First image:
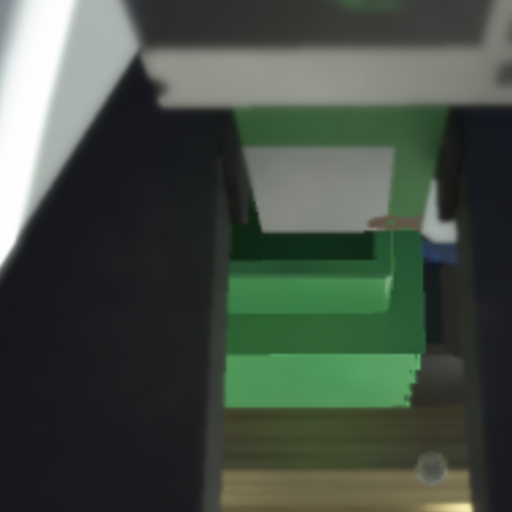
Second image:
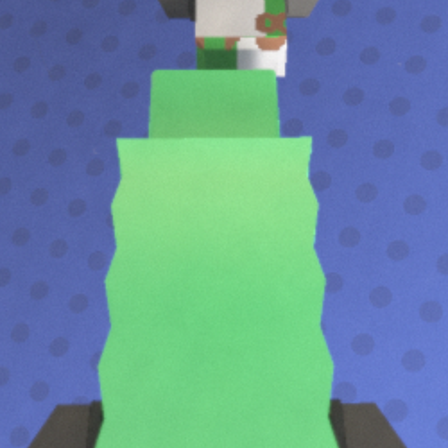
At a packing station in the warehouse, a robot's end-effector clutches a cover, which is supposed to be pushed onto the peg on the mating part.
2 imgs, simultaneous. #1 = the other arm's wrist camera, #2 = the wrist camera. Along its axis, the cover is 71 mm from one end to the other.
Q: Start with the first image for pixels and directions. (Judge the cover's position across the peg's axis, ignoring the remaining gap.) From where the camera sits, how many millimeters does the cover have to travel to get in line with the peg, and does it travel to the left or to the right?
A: 4 mm, to the right

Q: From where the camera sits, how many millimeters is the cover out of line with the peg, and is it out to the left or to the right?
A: 4 mm, to the left
